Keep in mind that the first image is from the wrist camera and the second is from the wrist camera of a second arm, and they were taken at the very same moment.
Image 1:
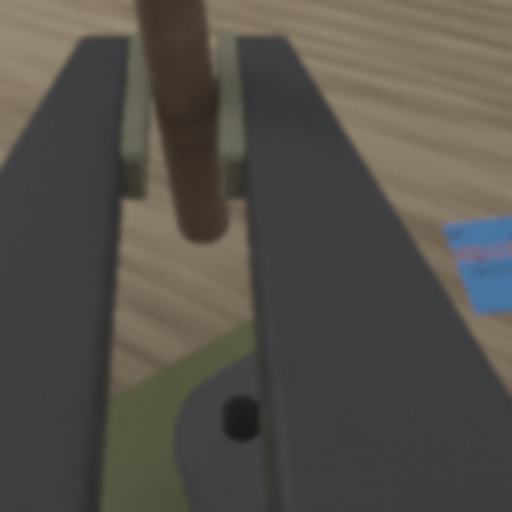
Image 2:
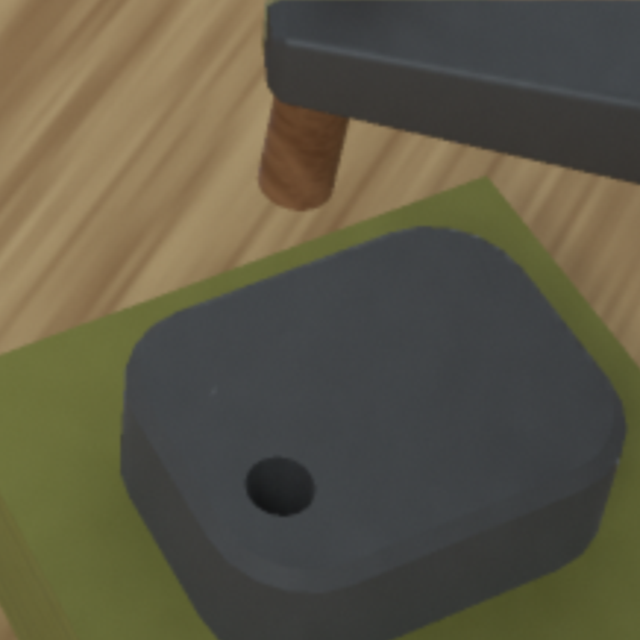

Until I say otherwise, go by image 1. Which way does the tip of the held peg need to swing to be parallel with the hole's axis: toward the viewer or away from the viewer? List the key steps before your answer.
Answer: If it were straight, the held peg would be seen about 35° from end-on
It's seen about 32° from end-on
Its upper end leans 35 - 32 = 3° toward the viewer, so its tip points away from the viewer
Answer: toward
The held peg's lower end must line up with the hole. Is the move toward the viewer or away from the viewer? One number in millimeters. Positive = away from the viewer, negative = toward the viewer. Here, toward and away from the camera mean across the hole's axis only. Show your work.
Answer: Image 1: tip at x=203, y=223, hole at x=241, y=418
Image 2: tip at x=294, y=188, hole at x=280, y=486
Let g be the gap along the axis, d the offset away from image 1's camera, and s the offset to the right in image 1
s ≈ -0.5 mm
In image 1 it looks 23.6 mm out along the axis: 0.39 g + 0.92 d = 23.6
In image 2 it looks 28.5 mm out along the axis: 0.57 g - 0.25 d + 0.79 s = 28.5
Solving: g = 52.2 mm, d = 3.5 mm
Answer: -3.5
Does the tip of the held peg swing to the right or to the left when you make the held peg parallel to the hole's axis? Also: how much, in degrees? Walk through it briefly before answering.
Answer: Tip at x=203, y=223
30 mm back along its center line: x=181, y=79
If it were straight, that would be at x=176, y=68
The difference has a component of 3.5 px to the right
At about 8.69 px/mm, that's 3.5 / 8.69 = 0.4 mm
Its upper end leans asin(0.4 / 30) = 1° that way, so its tip points to the left
Answer: right, 1°
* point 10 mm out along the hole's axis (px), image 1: x=237, y=391
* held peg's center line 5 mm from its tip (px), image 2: x=301, y=153
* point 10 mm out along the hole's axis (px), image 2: x=287, y=434
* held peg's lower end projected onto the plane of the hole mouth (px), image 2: x=253, y=492
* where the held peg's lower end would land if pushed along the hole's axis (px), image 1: x=235, y=400
